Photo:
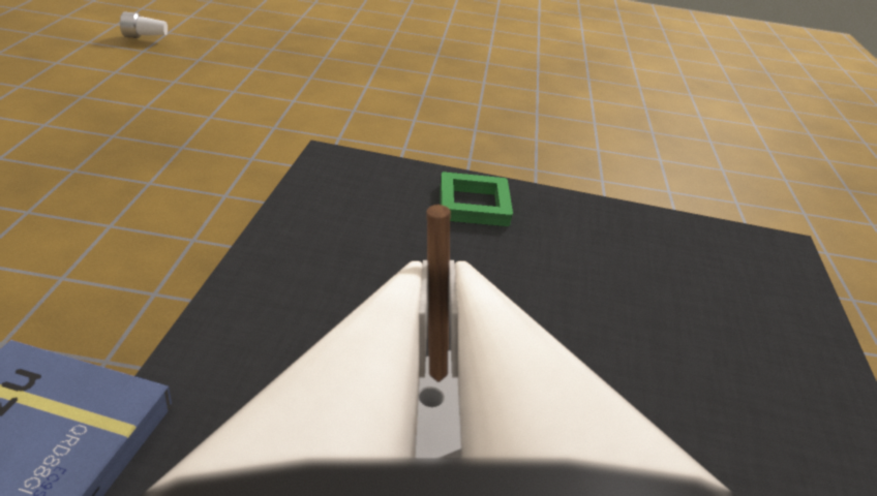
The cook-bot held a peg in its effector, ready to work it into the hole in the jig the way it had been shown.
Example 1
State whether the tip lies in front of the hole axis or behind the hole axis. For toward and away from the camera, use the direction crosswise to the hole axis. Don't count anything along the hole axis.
In front

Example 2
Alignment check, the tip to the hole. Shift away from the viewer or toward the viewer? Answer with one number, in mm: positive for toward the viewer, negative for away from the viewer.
-3.7

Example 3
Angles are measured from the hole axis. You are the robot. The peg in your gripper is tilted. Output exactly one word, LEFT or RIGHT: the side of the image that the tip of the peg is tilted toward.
RIGHT

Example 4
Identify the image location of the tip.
(438, 380)

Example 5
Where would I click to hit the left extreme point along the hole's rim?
(418, 394)

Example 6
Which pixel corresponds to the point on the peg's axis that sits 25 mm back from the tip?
(438, 311)

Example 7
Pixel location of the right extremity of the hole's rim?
(443, 398)

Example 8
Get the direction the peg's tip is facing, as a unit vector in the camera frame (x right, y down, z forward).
[0.00, 0.81, 0.59]

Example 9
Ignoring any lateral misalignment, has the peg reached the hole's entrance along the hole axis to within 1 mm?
No

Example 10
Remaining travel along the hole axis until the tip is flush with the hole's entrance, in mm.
11.0 mm

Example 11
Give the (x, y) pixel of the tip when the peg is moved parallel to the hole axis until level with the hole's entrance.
(434, 407)

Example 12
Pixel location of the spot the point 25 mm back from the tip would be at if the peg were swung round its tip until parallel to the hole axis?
(449, 311)

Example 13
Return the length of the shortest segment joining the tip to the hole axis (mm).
3.9
